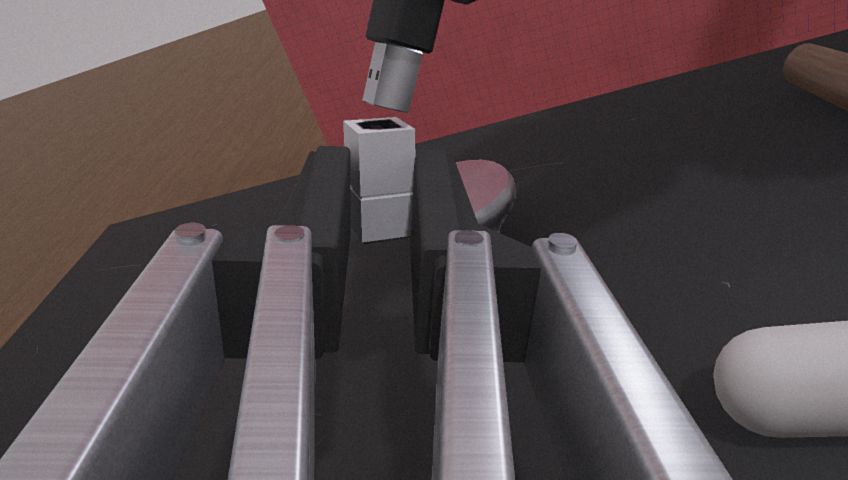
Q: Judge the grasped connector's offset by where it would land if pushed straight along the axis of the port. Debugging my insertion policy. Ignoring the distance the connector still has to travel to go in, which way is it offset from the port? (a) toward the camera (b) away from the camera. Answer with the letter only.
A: a
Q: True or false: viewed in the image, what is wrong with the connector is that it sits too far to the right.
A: True
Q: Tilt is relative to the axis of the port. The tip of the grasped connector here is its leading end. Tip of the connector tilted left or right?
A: Left
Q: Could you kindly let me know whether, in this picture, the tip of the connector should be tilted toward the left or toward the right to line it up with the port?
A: The tip should be tilted toward the right.
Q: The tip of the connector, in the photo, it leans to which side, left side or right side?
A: left
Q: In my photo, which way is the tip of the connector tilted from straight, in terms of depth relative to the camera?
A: Toward the camera
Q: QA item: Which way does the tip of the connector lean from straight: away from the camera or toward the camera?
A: The tip leans 8.4° toward the camera.
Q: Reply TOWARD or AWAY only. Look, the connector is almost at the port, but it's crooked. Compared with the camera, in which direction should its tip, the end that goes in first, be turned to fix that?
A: AWAY
